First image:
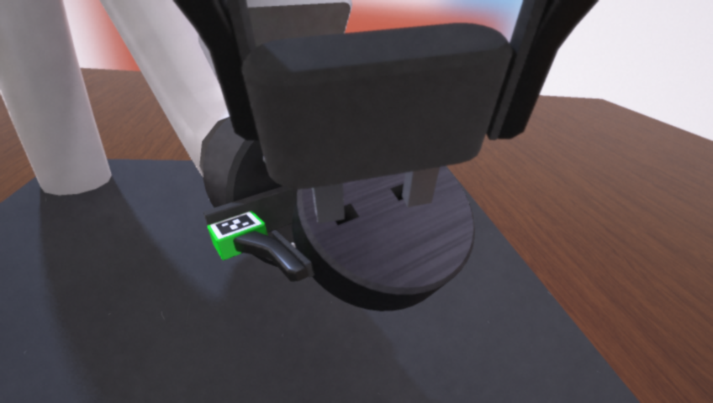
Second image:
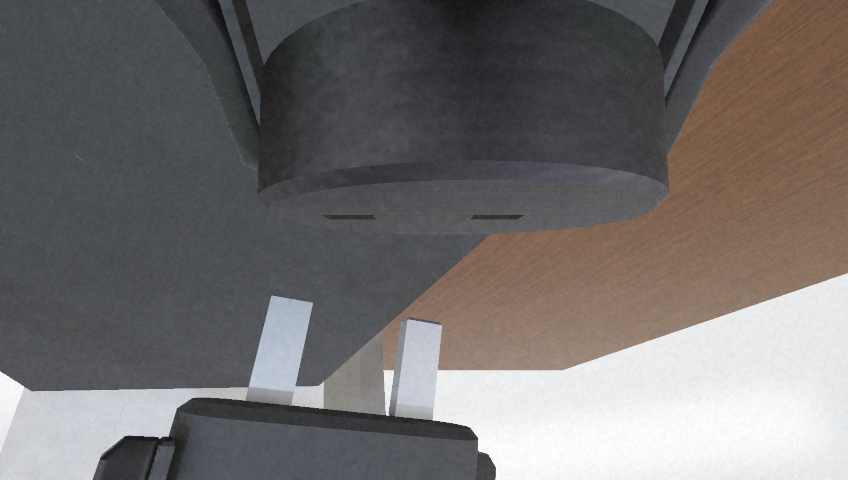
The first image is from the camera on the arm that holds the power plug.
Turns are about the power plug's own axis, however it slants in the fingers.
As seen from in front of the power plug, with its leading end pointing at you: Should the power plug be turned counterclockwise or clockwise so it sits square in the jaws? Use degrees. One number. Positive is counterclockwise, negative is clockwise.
13.2
